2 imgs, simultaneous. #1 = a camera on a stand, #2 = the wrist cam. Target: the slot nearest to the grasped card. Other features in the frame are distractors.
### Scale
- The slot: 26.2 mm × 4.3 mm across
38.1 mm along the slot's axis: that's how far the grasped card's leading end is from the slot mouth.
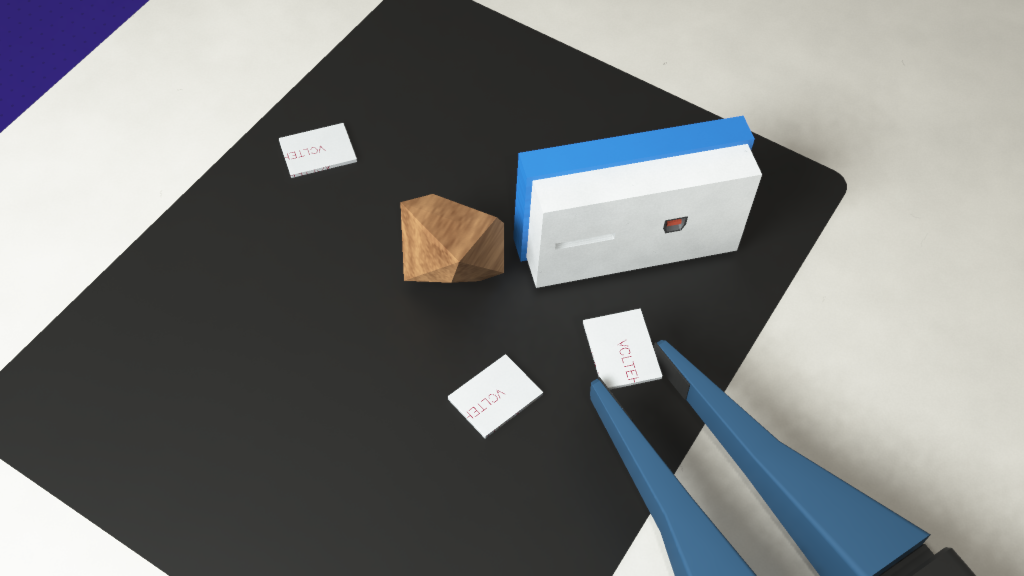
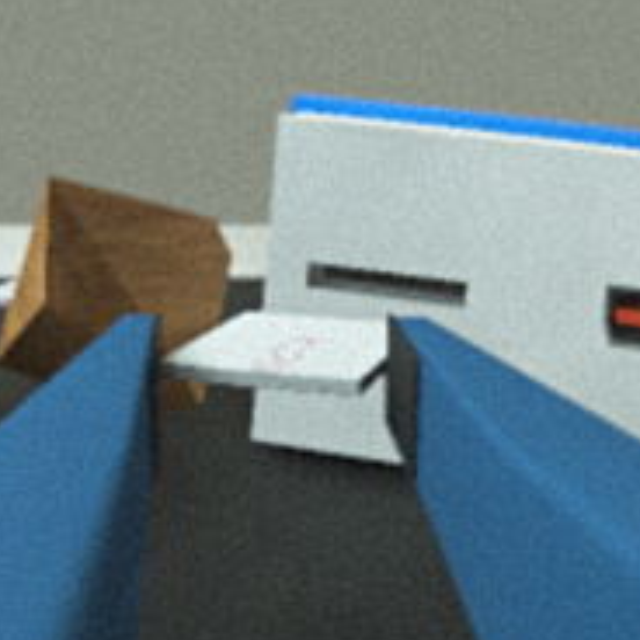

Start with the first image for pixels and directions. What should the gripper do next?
Turn the grasped card 4° clockwise, as seen from its rear end. Then push it straight in.
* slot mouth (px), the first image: (585, 241)
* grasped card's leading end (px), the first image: (611, 315)
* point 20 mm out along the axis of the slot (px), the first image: (598, 279)
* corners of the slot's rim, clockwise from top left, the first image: (555, 243), (615, 232), (614, 239), (554, 249)
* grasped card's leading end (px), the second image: (331, 326)
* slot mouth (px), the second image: (385, 284)
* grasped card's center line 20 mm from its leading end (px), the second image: (288, 356)
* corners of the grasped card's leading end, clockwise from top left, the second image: (246, 312), (419, 324), (418, 340), (246, 327)
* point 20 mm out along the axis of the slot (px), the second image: (358, 303)
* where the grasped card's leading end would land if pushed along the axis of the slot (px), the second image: (387, 286)
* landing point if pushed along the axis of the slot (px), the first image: (585, 241)
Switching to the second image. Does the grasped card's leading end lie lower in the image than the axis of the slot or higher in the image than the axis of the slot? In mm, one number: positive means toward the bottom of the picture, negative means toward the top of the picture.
0.3
